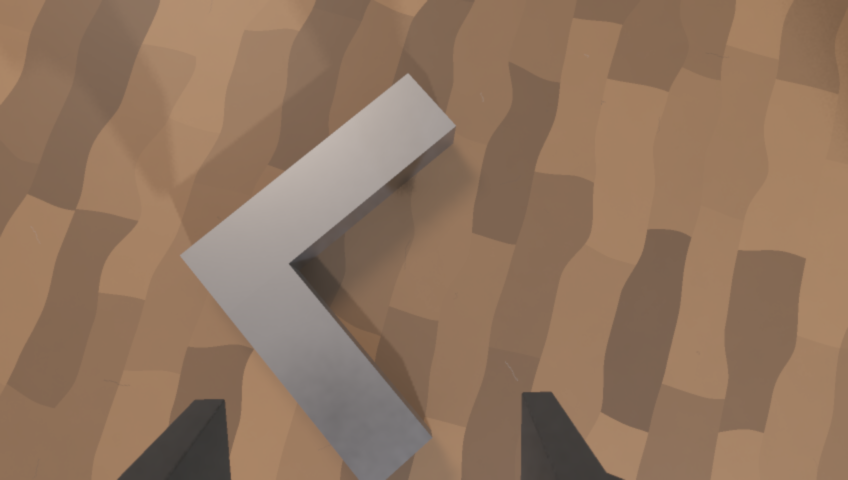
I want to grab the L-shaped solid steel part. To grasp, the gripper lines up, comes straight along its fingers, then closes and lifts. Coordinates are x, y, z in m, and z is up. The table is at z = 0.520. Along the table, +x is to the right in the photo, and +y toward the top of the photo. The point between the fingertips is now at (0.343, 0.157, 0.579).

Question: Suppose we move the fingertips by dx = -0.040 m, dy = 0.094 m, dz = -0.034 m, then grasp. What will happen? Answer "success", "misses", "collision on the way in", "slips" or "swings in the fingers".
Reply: misses

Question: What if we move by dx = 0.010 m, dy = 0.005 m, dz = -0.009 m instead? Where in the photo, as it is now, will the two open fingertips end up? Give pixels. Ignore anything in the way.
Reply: (286, 419) and (558, 413)

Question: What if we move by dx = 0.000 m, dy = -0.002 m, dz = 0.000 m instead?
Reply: (229, 454) and (522, 447)
